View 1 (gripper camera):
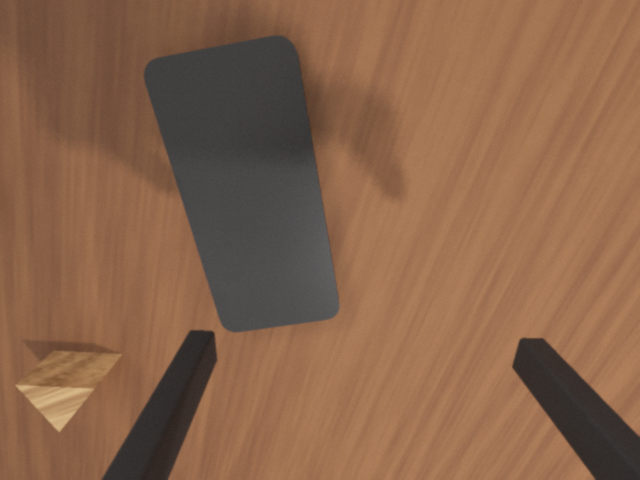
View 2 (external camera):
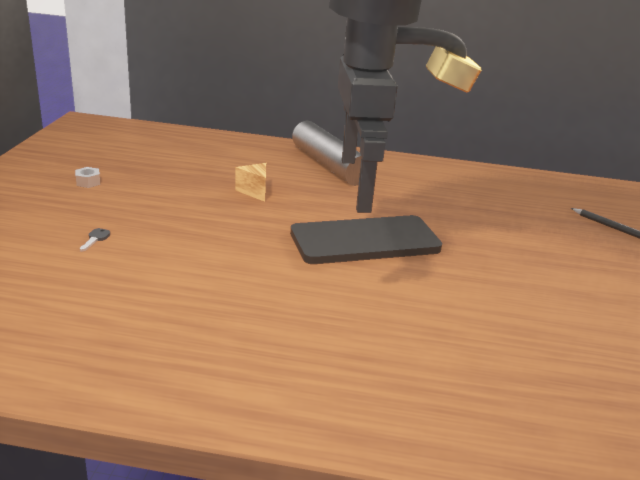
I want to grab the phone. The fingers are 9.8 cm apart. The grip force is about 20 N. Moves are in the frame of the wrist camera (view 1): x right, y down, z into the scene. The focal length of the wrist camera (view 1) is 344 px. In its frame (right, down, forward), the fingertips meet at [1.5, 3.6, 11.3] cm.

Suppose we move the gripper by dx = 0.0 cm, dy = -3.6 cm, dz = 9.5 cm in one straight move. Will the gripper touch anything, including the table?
Yes.

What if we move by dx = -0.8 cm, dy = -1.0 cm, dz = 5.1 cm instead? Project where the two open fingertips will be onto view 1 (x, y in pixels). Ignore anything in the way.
[231, 292] and [436, 297]

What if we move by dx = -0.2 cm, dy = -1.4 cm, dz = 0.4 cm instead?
[215, 299] and [502, 306]

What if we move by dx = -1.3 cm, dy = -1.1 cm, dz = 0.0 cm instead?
[176, 311] and [474, 318]

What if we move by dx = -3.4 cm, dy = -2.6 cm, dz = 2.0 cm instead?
[143, 261] and [396, 268]
